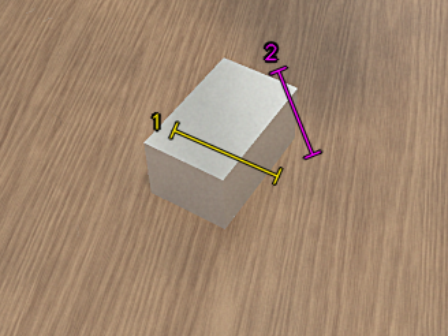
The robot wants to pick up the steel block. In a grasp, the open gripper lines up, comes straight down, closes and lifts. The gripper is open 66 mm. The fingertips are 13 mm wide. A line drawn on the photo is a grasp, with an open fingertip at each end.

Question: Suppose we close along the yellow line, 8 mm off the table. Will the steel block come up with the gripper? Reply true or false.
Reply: true
